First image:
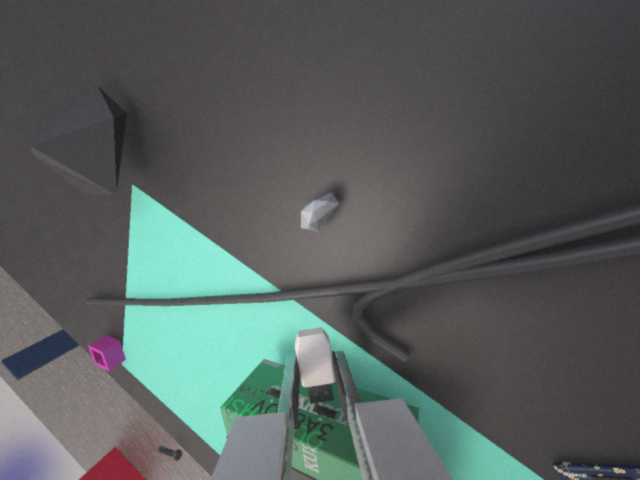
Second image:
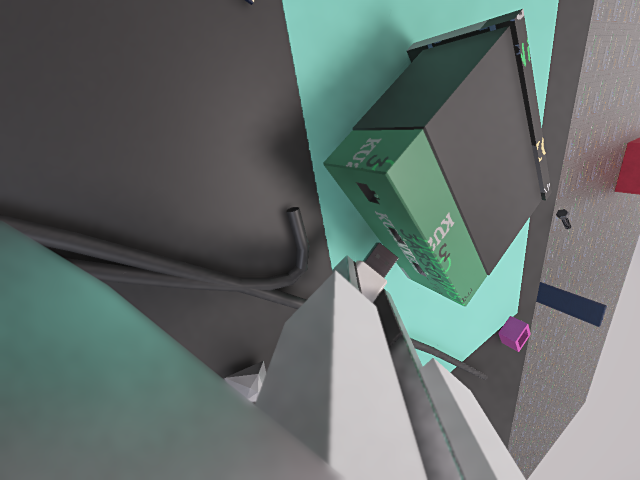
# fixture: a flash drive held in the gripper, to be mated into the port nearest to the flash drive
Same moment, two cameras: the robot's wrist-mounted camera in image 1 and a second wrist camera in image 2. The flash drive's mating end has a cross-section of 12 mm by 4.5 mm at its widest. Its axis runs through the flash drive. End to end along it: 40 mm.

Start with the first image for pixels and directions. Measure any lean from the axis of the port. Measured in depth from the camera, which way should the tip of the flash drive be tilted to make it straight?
Away from the camera
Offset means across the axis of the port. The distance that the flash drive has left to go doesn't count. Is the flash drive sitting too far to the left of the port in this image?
Yes
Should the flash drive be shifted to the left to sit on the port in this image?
No
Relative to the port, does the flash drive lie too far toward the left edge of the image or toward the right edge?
It lies too far toward the left edge.
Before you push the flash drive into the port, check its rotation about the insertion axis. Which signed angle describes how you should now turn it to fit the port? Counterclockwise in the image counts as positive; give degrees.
-30.6°
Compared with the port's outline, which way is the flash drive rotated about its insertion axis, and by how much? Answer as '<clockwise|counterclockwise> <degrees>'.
counterclockwise 30.6
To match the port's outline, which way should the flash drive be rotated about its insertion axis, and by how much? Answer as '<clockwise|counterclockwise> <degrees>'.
clockwise 30.6
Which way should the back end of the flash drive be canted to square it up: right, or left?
It should be canted right.
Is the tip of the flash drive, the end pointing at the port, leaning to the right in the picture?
Yes
